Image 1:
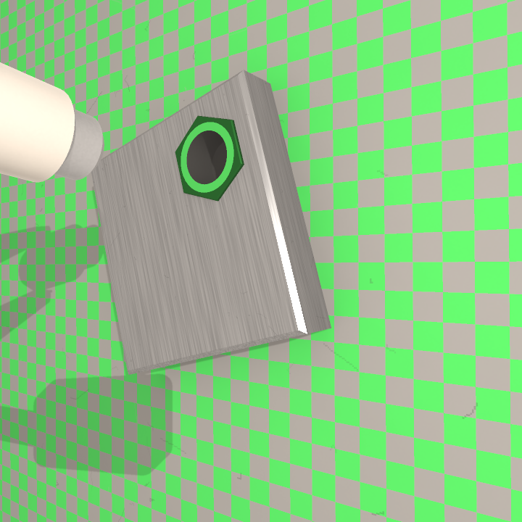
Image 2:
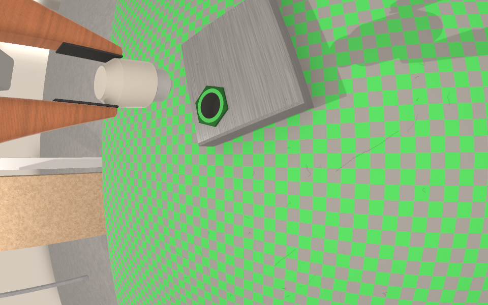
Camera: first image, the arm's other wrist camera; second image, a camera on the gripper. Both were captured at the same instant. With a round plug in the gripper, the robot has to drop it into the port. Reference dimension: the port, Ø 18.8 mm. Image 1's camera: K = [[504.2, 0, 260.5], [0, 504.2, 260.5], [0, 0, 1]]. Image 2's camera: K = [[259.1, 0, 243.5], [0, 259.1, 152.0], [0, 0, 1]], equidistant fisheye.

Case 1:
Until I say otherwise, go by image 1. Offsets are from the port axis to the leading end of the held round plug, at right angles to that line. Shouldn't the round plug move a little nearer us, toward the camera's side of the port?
Yes
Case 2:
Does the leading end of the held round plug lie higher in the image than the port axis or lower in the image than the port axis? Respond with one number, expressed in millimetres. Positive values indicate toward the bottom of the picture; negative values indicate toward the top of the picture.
6
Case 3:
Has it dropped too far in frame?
Yes
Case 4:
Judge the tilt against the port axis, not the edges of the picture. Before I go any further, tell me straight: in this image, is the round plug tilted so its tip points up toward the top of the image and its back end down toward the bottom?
No
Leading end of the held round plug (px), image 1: (89, 150)
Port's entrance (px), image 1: (206, 157)
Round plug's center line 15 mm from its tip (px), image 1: (41, 133)
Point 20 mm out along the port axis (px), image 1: (164, 146)
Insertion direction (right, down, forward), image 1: [0.58, 0.00, 0.82]
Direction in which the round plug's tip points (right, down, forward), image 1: [0.56, 0.11, 0.82]
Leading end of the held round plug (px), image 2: (164, 86)
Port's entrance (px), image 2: (210, 105)
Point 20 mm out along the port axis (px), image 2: (189, 101)
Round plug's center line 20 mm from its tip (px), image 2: (135, 84)
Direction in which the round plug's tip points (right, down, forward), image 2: [0.59, -0.11, 0.80]
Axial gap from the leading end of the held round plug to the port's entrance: 44 mm
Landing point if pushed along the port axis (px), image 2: (215, 97)
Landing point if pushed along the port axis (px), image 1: (195, 173)
